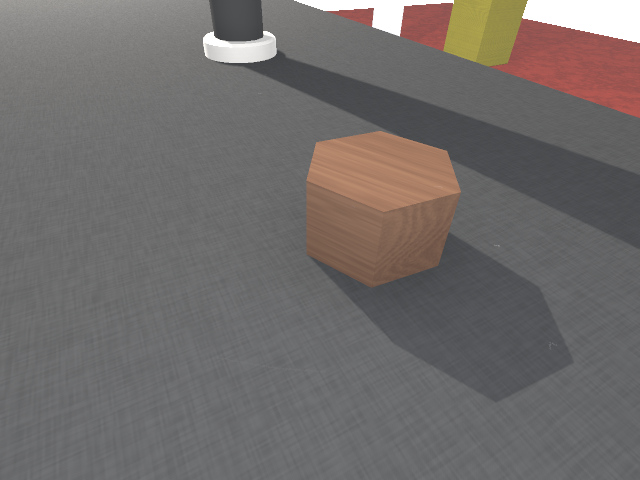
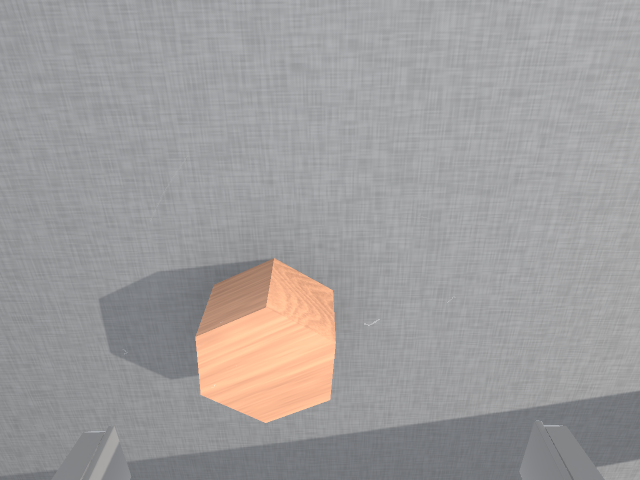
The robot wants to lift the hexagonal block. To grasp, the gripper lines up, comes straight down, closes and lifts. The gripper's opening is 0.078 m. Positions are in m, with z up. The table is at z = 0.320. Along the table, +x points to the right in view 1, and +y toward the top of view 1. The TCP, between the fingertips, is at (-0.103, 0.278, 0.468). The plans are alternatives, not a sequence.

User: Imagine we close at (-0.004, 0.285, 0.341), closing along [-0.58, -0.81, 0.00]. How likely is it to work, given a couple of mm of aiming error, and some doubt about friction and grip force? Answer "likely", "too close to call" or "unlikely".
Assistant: likely

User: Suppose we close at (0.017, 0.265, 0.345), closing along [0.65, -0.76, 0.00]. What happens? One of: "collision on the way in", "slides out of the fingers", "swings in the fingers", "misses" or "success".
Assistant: collision on the way in

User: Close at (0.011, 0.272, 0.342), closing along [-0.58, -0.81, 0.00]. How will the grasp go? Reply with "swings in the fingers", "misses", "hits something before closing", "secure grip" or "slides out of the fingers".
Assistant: slides out of the fingers
